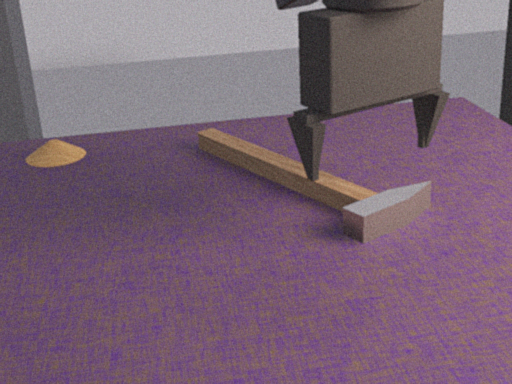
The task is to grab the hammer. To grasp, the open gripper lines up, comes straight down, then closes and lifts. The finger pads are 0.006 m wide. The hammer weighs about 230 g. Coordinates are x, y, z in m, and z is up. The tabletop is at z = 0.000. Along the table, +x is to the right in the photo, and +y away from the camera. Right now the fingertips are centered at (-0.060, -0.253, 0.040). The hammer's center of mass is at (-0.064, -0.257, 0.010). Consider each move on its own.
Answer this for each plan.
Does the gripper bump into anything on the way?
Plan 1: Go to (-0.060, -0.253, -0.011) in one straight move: Yes.
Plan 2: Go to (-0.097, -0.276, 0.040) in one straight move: No.
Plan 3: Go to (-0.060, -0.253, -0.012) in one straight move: Yes.
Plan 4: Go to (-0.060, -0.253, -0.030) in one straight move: Yes.
